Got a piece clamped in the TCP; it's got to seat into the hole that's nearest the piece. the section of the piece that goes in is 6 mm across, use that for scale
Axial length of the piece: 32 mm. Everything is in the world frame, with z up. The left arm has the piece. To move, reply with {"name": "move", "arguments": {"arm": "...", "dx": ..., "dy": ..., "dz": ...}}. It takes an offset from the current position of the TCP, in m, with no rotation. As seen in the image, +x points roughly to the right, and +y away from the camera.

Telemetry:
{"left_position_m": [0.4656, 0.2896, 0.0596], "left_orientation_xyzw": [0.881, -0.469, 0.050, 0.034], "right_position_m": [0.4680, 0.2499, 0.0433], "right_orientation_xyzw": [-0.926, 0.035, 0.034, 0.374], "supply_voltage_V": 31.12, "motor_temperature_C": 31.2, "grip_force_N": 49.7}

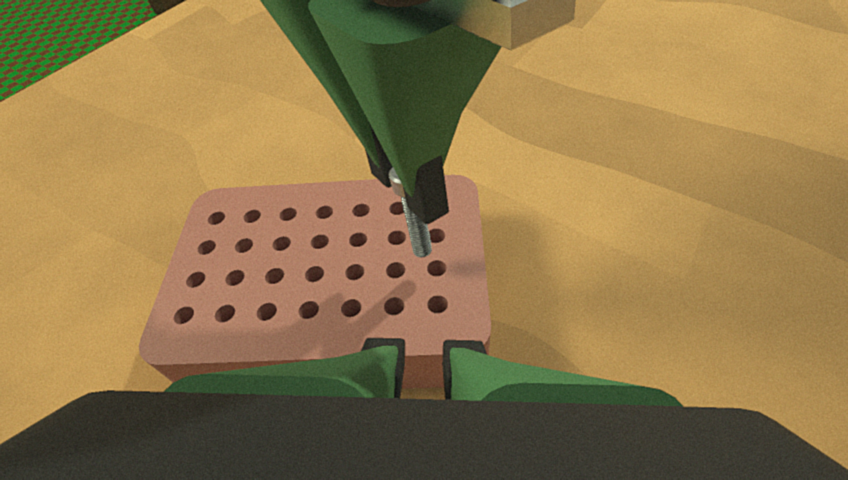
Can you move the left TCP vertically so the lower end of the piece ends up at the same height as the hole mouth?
{"name": "move", "arguments": {"arm": "left", "dx": 0.0000, "dy": 0.0000, "dz": -0.0098}}
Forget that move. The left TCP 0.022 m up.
{"name": "move", "arguments": {"arm": "left", "dx": 0.0000, "dy": 0.0000, "dz": 0.0220}}
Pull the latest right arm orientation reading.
[-0.926, 0.035, 0.034, 0.374]
